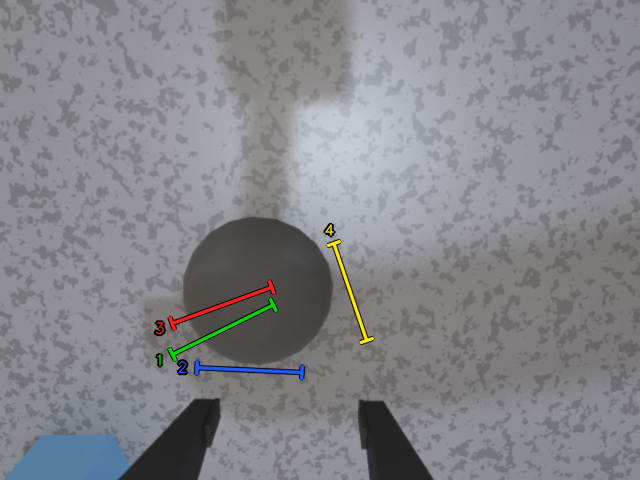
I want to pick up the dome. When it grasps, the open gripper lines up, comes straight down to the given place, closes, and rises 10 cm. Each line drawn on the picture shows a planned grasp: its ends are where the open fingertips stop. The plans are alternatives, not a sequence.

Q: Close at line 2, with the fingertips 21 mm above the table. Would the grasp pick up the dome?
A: No.

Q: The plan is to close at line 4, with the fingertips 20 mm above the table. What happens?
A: The fingers miss it, and close on air.
